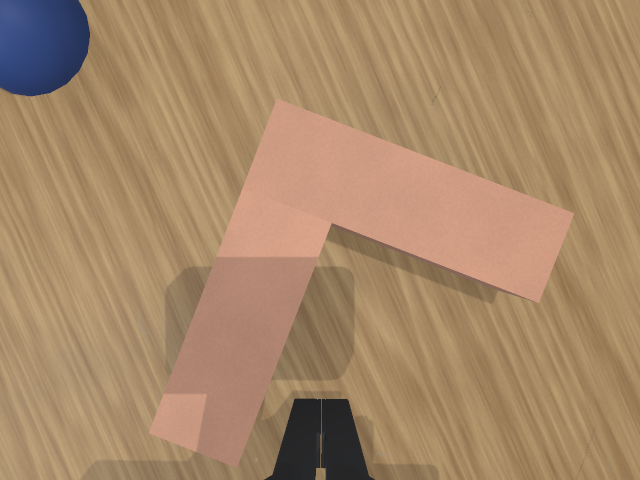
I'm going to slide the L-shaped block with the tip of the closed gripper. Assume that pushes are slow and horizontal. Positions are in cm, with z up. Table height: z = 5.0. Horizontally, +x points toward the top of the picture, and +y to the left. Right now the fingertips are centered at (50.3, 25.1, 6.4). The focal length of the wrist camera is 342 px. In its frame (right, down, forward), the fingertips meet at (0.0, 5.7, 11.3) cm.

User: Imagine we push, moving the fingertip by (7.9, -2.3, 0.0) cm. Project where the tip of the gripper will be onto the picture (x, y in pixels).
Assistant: (392, 171)

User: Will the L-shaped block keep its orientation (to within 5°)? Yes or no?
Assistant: No
